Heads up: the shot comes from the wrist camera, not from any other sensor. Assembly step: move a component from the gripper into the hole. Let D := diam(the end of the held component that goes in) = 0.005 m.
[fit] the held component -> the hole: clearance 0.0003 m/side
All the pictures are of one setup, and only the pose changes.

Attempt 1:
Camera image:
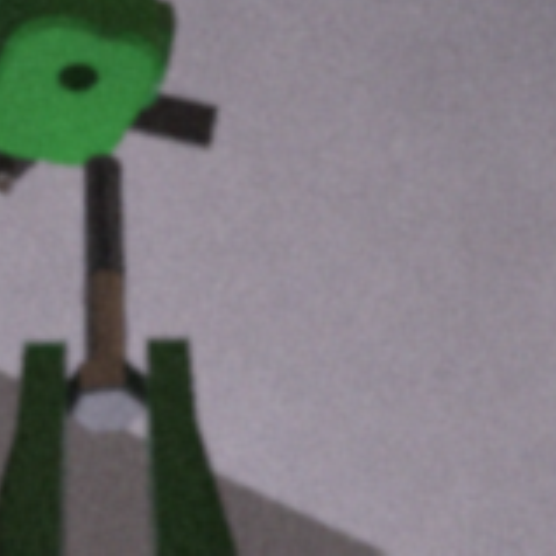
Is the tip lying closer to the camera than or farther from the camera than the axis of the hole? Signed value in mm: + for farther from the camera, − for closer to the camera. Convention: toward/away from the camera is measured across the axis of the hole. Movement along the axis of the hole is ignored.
-1.3

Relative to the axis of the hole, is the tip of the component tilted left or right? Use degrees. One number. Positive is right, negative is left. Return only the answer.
0

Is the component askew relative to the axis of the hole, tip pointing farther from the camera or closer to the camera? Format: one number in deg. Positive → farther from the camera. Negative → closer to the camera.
0
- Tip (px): (102, 165)
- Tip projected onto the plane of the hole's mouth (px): (100, 70)

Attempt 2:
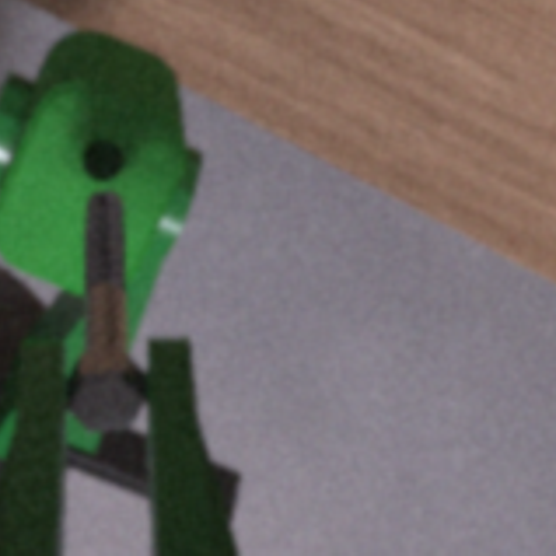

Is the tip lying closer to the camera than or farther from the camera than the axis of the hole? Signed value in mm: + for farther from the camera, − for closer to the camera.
2.9

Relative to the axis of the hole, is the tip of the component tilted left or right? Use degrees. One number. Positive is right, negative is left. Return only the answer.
-1

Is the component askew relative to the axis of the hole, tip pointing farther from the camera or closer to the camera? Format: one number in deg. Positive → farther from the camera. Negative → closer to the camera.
-15
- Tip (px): (104, 205)
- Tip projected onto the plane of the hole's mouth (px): (105, 182)

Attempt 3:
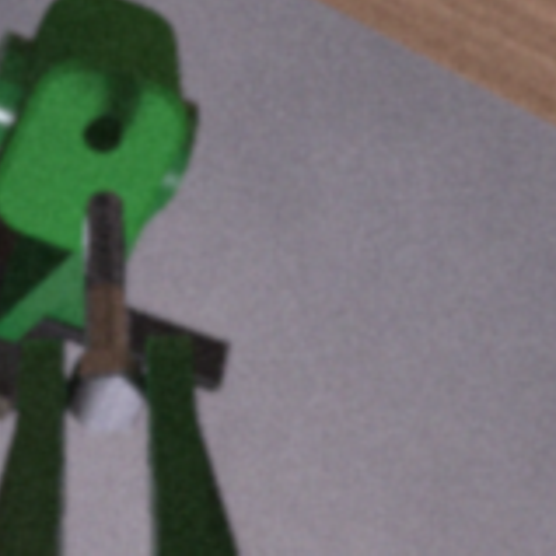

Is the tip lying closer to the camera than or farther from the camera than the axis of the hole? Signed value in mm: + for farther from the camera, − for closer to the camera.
3.2

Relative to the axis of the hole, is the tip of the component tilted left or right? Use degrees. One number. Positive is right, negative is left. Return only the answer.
0

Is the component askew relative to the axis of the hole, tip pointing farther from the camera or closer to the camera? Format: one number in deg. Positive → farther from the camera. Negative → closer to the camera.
-5
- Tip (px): (104, 205)
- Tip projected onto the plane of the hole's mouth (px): (104, 156)

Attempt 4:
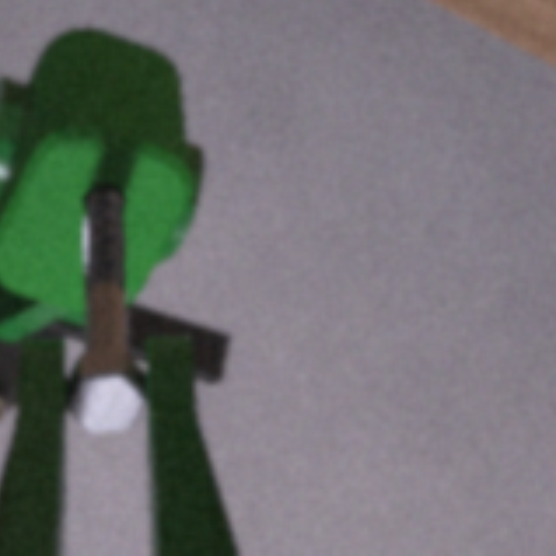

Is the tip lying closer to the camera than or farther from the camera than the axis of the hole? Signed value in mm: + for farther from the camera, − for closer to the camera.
0.0

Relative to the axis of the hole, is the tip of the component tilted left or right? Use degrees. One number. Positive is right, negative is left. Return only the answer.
0

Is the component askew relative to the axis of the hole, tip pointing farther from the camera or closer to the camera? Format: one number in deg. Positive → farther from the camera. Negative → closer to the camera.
0
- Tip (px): (104, 205)
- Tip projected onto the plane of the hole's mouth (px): (104, 200)

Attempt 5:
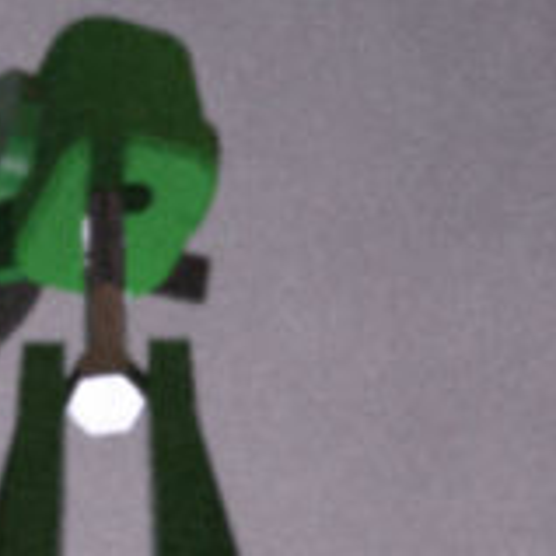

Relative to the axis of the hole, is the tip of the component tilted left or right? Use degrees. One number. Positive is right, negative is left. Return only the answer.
4

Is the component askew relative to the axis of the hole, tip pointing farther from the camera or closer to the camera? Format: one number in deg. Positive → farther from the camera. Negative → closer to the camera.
7
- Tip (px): (104, 205)
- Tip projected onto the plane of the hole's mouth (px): (104, 202)

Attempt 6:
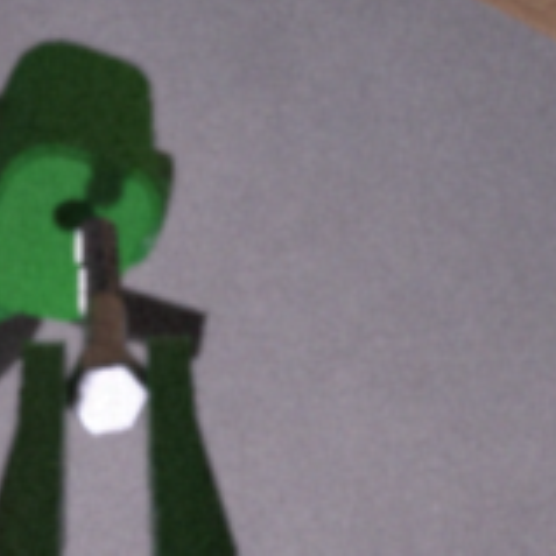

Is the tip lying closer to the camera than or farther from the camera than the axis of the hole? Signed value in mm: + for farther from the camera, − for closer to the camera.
-1.0

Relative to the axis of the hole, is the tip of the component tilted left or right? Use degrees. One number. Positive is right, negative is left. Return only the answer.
-2

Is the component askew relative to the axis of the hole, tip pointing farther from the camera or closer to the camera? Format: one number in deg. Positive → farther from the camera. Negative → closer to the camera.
11
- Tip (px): (98, 232)
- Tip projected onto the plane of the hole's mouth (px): (98, 209)

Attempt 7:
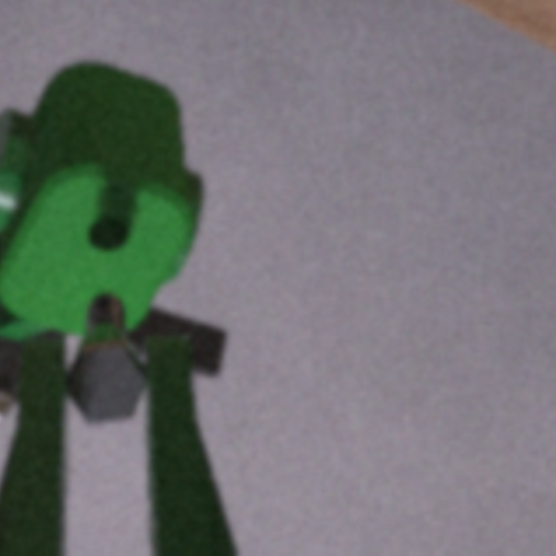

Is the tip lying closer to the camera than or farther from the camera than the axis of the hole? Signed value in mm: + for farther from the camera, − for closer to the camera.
3.7

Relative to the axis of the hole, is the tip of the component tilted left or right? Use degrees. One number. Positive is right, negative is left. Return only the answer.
0

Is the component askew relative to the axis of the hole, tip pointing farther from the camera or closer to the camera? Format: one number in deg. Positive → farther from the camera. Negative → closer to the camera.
32
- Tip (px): (106, 312)
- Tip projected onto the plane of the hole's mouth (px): (105, 257)
